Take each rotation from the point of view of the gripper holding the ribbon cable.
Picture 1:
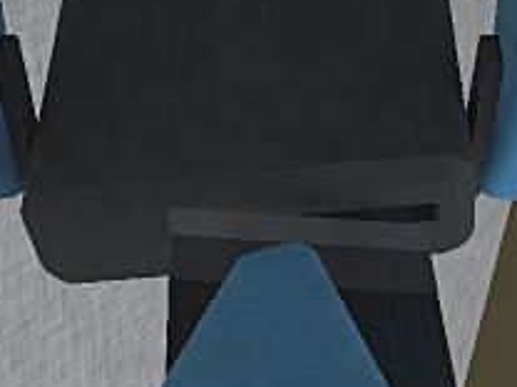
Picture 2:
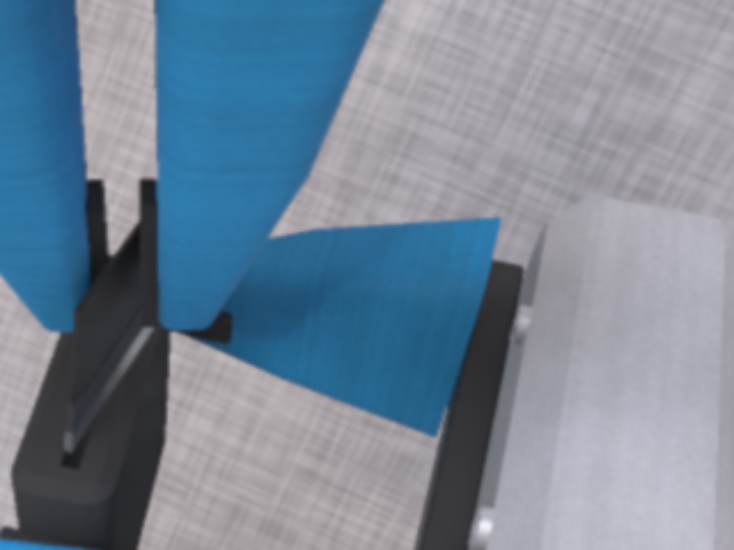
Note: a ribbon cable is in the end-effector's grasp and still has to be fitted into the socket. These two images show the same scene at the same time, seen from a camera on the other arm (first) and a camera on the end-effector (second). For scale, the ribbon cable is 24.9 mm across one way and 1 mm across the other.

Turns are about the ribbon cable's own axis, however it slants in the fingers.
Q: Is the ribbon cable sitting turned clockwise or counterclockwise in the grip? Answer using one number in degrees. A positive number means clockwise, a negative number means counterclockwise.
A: 27.2
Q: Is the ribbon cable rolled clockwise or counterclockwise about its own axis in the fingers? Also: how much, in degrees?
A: clockwise, 27.2°
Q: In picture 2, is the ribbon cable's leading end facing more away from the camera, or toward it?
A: away
